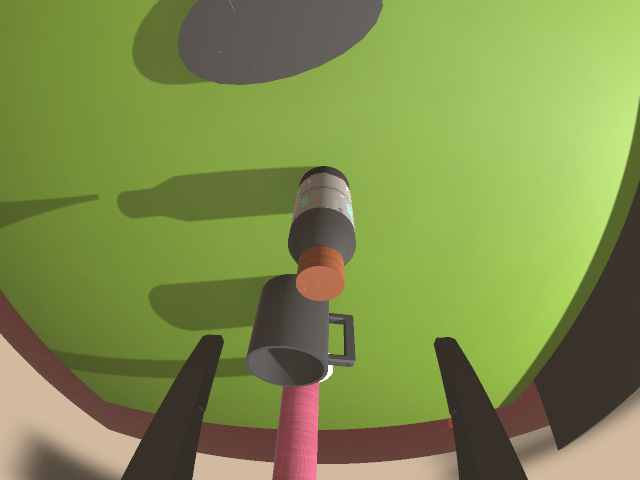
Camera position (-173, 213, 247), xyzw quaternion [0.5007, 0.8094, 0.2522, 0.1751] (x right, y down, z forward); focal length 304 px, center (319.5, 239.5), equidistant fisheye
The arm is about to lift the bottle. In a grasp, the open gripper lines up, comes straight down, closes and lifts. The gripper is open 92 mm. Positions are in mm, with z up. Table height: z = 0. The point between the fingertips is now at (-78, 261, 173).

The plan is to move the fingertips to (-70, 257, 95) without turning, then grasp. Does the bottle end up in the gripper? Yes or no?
No

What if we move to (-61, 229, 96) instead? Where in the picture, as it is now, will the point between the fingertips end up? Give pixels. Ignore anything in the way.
(271, 238)

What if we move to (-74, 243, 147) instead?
(292, 293)

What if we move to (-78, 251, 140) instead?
(311, 282)

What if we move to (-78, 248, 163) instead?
(302, 317)

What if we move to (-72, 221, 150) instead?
(244, 282)

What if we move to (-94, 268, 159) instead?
(363, 302)

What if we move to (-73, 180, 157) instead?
(155, 258)
